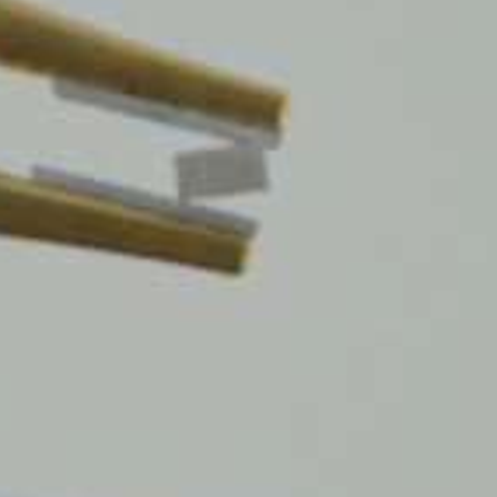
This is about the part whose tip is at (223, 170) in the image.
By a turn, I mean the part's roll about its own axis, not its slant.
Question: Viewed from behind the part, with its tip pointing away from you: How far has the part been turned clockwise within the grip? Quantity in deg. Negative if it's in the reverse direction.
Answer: +22
